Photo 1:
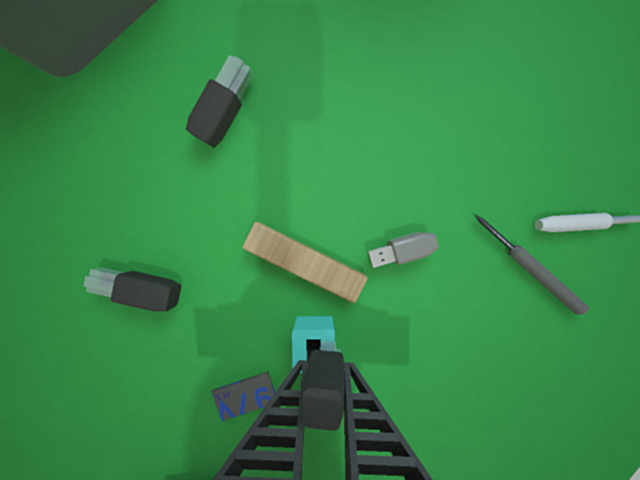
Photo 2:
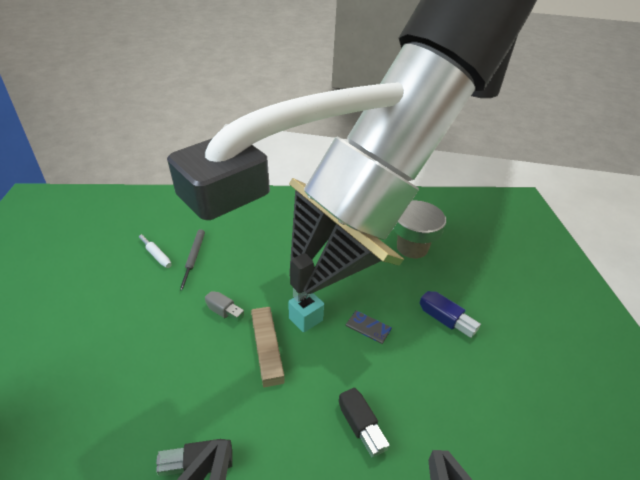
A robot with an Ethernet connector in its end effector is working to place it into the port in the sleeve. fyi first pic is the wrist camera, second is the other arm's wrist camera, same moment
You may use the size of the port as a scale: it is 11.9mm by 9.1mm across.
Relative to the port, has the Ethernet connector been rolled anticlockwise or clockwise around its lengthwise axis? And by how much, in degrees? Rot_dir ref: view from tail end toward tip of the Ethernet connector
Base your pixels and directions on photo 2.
clockwise, 3 deg
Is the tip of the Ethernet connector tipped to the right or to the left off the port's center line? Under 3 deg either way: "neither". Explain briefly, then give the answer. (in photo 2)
Tip at [301, 296]
30 mm back along its center line: [302, 271]
If it were straight, that would be at [302, 268]
The difference has a component of 0.3 px to the right
At about 1.36 px/mm, that's 0.3 / 1.36 = 0.2 mm
Its tail end leans asin(0.2 / 30) = 0° that way
So: neither
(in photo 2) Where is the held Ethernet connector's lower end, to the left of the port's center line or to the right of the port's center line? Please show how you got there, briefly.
Tip at [301, 296], port at [306, 302]
Gap along the axis ≈ 0.7 mm
Pushed straight in, it lands at [301, 296]
Its miss has a component of 5.3 px to the left
Scale that way ≈ 1.29 px/mm
Offset = 5.3 / 1.29 = 4.1 mm
So: left
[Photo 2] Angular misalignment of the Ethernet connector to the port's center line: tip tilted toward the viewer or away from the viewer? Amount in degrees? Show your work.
If it were straight, the Ethernet connector would be seen about 42° from end-on
It's seen about 36° from end-on
Its tail end leans 42 - 36 = 6° toward the viewer, so its tip points away from the viewer
So: away, 6 deg
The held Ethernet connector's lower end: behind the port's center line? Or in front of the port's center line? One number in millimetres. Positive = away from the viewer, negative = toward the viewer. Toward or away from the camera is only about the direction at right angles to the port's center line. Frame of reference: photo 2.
5.8
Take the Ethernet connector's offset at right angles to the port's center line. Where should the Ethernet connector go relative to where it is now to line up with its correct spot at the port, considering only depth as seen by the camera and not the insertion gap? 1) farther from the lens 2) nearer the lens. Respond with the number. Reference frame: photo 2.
2
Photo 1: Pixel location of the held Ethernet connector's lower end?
[328, 353]
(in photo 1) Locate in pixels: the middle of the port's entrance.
[313, 351]
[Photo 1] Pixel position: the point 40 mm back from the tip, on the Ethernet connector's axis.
[322, 405]
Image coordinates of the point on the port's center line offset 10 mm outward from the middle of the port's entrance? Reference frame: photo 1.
[313, 362]
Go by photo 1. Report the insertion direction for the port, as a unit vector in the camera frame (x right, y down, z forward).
[0.00, -0.04, 1.00]
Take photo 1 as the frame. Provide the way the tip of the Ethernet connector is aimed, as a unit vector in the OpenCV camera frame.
[0.08, 0.02, 1.00]
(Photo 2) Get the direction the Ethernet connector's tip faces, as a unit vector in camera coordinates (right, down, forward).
[-0.05, 0.69, 0.72]
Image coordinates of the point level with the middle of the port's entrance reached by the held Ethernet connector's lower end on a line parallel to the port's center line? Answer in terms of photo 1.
[328, 352]
